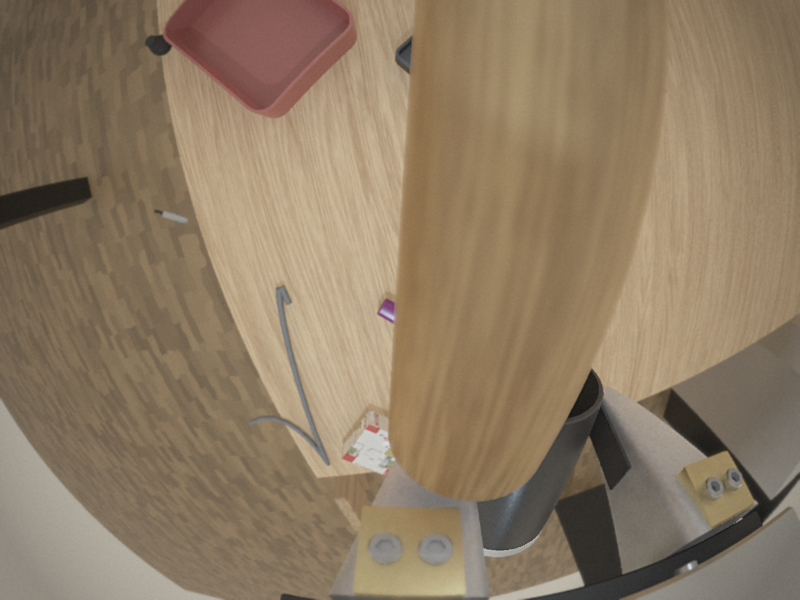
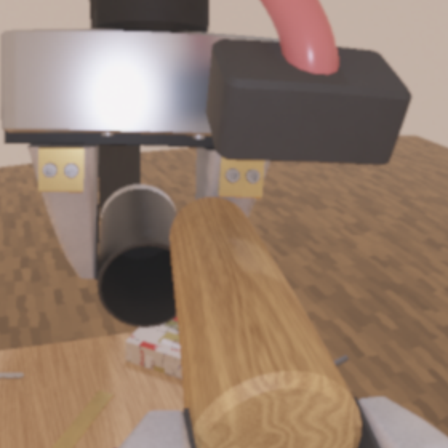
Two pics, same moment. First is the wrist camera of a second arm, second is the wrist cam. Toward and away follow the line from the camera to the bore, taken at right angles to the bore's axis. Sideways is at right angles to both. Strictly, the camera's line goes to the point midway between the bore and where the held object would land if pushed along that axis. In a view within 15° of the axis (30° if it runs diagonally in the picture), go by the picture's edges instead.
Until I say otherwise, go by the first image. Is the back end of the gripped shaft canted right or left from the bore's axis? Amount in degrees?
6 degrees right
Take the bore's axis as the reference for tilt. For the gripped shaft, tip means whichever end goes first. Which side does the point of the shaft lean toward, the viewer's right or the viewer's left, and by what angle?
The viewer's left, 6°
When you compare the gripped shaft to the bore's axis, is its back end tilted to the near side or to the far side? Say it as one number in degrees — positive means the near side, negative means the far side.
5
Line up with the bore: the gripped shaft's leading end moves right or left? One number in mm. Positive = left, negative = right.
-13
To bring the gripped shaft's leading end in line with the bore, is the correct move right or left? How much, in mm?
13 mm right
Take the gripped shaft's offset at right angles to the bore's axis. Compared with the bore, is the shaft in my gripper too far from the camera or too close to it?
It's too close to the camera.
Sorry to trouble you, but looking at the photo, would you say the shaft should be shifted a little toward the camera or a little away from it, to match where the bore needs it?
away
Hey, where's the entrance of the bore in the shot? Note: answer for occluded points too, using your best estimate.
(536, 376)
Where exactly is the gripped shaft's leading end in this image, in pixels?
(465, 438)
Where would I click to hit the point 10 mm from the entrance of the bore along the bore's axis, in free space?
(542, 345)
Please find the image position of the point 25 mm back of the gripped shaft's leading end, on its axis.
(493, 339)
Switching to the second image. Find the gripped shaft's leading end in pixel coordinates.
(210, 235)
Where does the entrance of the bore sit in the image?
(146, 287)
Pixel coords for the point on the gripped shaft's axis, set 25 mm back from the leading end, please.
(217, 257)
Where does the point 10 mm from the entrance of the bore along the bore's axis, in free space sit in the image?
(147, 299)
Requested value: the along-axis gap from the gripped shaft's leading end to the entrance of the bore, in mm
2
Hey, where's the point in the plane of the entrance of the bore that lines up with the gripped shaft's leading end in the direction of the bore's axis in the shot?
(209, 233)
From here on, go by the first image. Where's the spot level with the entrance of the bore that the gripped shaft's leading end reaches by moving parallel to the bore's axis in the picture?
(464, 445)
